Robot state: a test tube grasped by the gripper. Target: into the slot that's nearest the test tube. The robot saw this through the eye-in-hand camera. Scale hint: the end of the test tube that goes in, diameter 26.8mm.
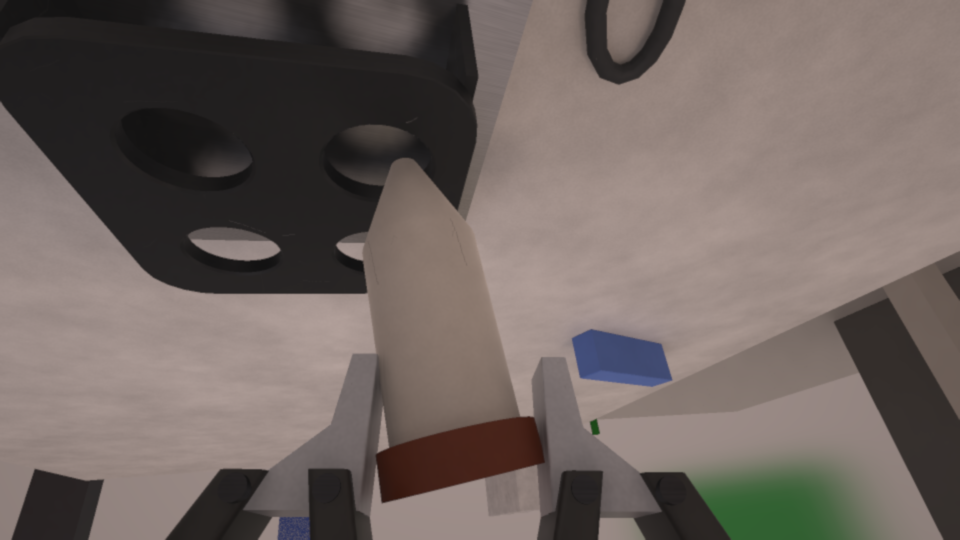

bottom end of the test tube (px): [403, 166]
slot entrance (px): [378, 167]
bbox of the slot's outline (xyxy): [322, 127, 432, 200]
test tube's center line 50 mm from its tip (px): [440, 351]
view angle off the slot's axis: 49°
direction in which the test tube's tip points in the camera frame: [-0.22, -0.89, 0.40]
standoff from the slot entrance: 3.1 mm
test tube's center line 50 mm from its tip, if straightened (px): [409, 350]
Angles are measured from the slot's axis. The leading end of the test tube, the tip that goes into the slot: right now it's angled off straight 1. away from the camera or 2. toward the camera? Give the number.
2
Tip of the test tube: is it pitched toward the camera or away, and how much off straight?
Toward, 3°
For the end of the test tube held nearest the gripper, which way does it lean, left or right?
right
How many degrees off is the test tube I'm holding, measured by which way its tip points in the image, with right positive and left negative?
-8°
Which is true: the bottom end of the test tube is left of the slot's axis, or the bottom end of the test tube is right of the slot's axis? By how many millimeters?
right, 6.5 mm
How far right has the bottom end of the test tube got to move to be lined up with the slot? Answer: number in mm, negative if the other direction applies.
-6.5
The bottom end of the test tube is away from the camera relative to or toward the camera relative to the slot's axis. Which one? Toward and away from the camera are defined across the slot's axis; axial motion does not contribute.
toward
